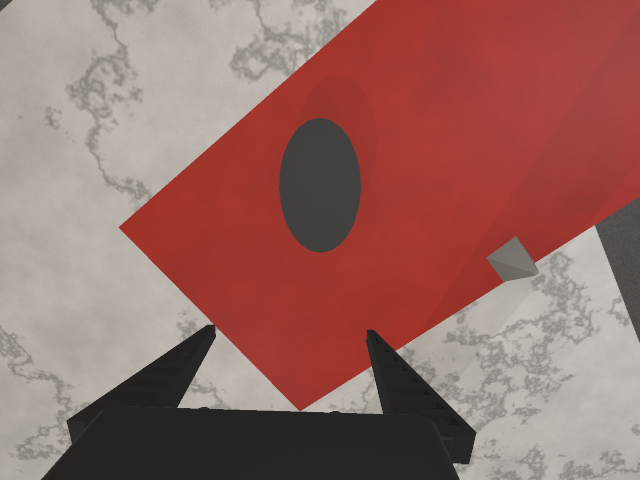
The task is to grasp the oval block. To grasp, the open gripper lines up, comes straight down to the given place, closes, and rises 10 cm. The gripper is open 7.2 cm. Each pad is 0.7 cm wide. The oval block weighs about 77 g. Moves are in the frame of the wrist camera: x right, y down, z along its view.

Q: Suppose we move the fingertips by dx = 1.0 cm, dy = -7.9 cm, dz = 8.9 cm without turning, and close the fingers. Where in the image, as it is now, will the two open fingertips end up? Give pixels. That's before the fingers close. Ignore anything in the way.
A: (270, 195) and (361, 198)

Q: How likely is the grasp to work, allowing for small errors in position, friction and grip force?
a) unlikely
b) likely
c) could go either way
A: b

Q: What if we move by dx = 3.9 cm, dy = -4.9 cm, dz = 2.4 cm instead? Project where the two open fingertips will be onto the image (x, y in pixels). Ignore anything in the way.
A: (301, 229) and (430, 234)

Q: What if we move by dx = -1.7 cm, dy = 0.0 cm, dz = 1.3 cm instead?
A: (191, 323) and (330, 327)

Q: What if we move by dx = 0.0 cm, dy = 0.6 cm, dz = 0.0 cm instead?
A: (215, 343) and (366, 348)

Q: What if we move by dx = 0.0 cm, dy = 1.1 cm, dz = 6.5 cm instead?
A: (249, 316) and (351, 320)
